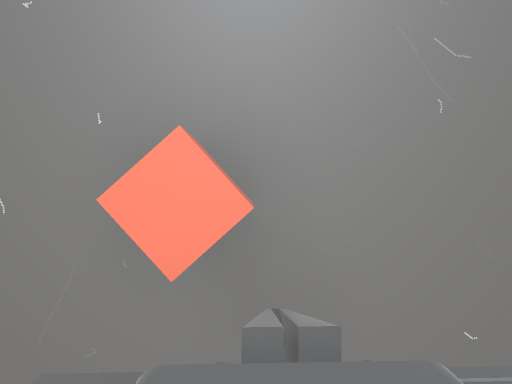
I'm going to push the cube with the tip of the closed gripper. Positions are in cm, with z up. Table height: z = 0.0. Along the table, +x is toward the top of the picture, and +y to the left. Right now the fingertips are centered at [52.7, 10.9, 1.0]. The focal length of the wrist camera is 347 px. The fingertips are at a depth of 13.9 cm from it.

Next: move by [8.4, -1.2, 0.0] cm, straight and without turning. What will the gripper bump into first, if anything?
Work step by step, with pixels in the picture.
Path of the gripper's tip: [275, 322] to [306, 112]
Height above the table: 1.0 cm to 1.0 cm
Nothing is in the way.
Answer: Nothing

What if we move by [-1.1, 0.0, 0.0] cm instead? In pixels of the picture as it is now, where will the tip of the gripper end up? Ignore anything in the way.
[275, 348]
